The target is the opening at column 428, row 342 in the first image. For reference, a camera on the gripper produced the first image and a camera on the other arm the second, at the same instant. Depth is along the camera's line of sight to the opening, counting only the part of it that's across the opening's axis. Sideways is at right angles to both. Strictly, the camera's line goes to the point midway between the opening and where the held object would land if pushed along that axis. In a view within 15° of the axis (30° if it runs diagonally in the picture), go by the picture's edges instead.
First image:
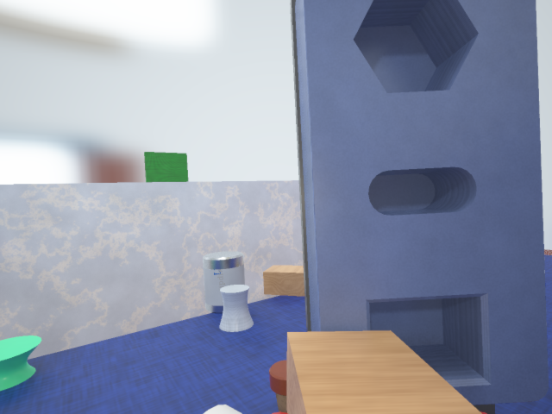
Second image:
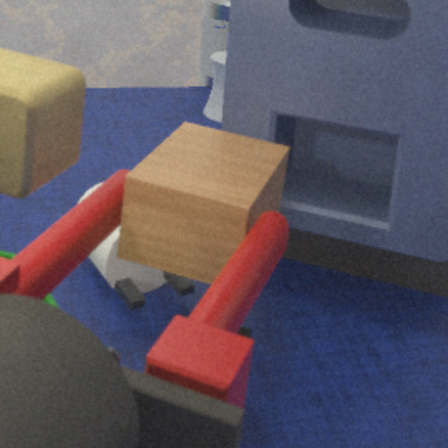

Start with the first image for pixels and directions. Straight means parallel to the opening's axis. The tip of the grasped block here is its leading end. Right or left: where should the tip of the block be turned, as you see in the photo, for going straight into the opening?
right
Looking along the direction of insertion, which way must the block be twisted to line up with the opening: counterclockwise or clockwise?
counterclockwise
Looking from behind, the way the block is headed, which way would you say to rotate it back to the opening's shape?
Counterclockwise.
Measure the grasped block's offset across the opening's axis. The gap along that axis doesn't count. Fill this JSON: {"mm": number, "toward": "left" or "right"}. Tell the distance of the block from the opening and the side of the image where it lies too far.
{"mm": 38, "toward": "left"}
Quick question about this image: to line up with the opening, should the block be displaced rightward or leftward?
It should be displaced rightward.
